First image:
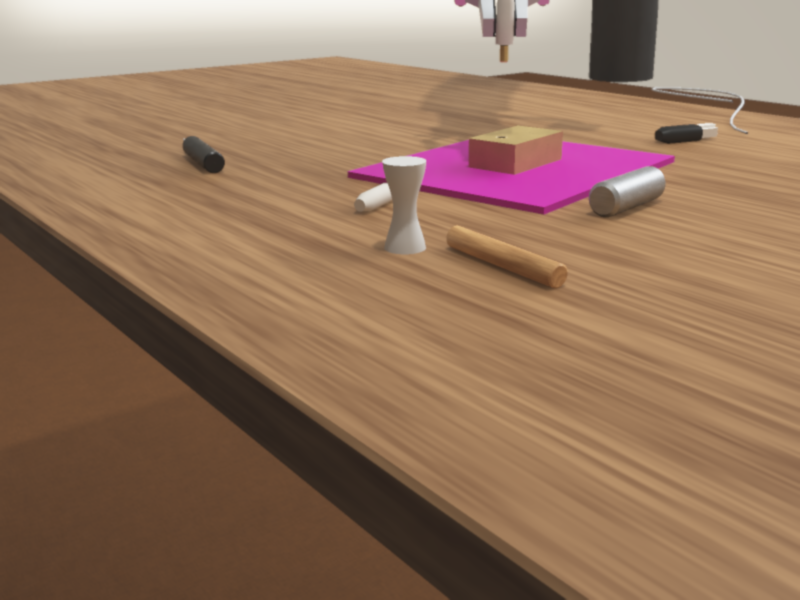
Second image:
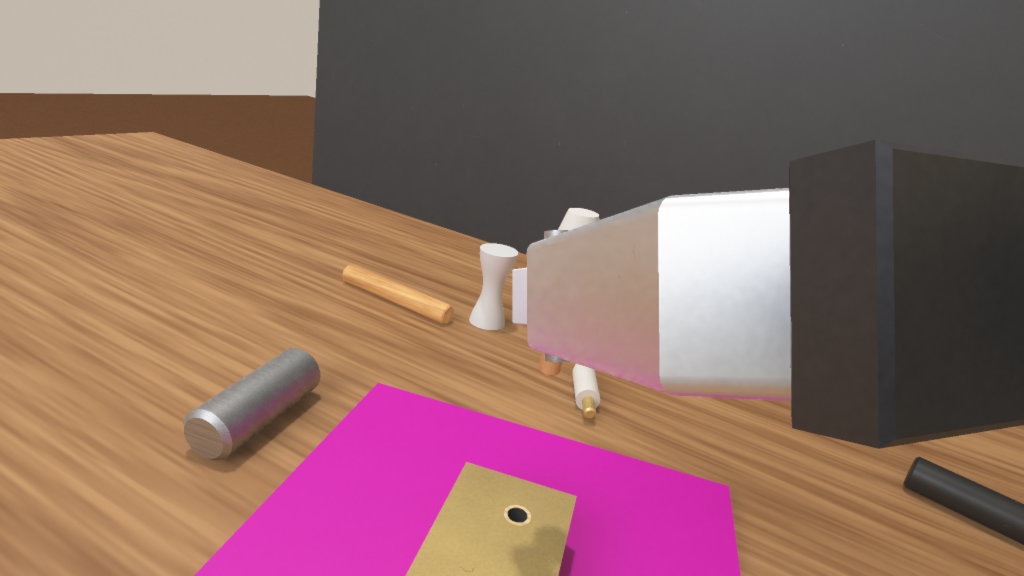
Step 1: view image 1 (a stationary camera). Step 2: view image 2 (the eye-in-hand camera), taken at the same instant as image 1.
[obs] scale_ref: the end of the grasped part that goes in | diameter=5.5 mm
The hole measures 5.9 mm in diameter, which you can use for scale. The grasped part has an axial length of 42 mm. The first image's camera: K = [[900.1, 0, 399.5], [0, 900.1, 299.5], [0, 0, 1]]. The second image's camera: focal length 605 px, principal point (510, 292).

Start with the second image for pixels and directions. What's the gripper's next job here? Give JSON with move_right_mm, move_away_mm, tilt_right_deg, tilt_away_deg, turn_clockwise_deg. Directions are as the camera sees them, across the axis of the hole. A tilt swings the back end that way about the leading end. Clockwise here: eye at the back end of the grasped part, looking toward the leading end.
{"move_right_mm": 0.1, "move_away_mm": -0.1, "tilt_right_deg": 0, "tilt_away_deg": 0, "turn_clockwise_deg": 0}
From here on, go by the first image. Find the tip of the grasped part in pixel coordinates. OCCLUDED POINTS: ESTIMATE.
(503, 62)
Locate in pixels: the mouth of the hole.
(501, 137)
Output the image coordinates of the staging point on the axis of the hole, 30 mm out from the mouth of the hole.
(502, 89)
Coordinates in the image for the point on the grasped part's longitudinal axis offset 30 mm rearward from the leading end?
(505, 12)
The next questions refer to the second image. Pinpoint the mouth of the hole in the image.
(517, 515)
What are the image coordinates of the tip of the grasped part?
(548, 372)
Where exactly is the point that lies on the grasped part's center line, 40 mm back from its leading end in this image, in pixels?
(581, 222)
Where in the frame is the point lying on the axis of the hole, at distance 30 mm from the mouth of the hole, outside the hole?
(536, 427)
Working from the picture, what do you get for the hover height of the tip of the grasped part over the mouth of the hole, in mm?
47.1 mm
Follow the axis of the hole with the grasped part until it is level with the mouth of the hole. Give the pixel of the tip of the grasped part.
(517, 514)
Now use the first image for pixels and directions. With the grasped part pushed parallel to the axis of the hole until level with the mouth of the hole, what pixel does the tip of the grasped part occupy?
(501, 137)
